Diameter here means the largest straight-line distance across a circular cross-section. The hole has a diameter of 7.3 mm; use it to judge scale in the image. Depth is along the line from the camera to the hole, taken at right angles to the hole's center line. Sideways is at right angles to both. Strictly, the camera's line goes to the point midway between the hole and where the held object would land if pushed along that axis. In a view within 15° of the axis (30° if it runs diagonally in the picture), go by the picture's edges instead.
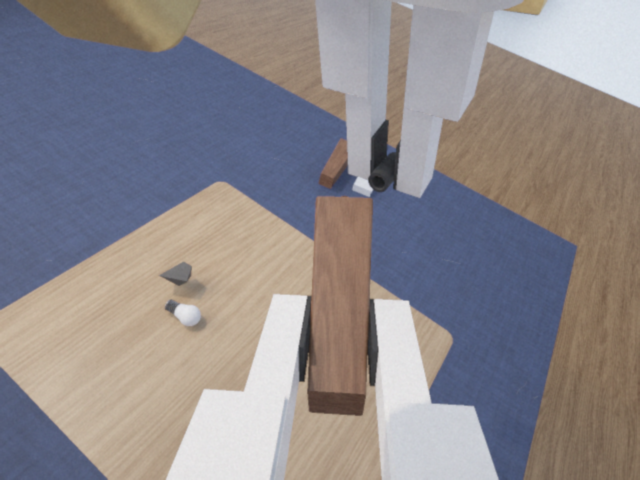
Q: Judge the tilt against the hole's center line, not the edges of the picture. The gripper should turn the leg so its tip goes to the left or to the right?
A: So the tip goes to the right.
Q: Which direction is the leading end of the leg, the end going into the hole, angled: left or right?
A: left
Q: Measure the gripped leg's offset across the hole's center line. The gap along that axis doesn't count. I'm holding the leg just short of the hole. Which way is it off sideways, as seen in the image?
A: Left.
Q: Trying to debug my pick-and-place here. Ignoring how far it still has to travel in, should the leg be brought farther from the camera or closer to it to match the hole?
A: Closer
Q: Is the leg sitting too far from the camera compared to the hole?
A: Yes
